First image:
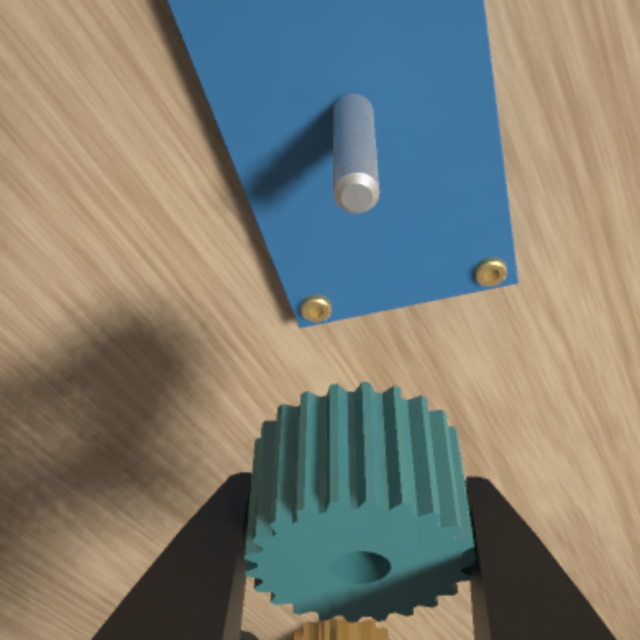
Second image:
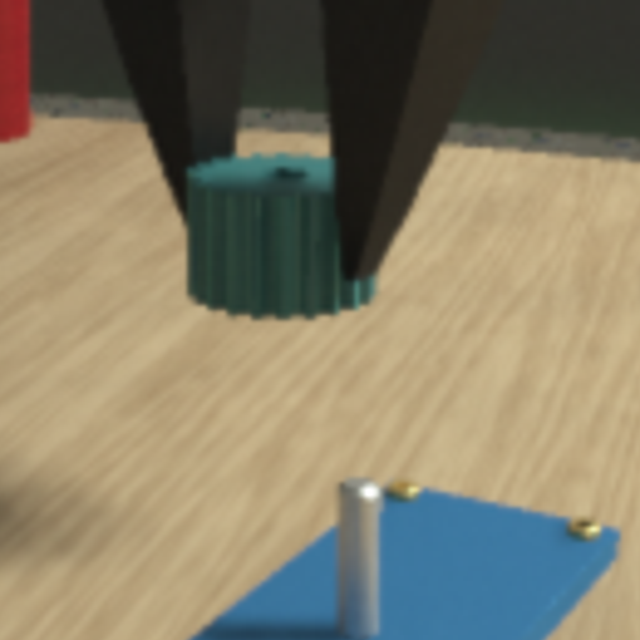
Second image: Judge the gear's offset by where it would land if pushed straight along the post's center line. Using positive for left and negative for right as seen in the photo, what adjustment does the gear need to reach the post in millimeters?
-12.3 mm
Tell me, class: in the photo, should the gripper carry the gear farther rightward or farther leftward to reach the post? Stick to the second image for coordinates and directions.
It should carry it farther rightward.
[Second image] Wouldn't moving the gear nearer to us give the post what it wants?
No
